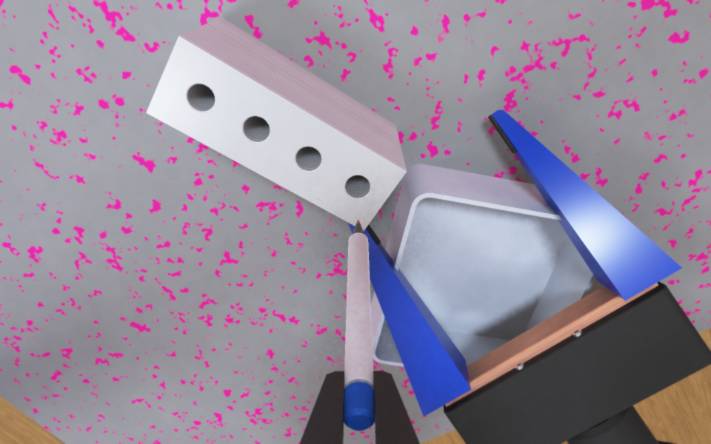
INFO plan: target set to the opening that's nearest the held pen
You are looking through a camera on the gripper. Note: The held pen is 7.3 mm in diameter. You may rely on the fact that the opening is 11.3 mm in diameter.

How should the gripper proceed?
It's lined up and straight, so guide it straight in.
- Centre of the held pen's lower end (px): (358, 220)
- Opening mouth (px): (357, 187)
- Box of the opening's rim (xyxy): [345, 175, 370, 198]
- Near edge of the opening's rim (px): (357, 175)
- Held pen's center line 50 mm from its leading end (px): (358, 298)
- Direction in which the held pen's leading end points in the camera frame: [0.00, -0.48, 0.88]
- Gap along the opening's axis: 30.0 mm
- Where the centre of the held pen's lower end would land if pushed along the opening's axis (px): (357, 189)
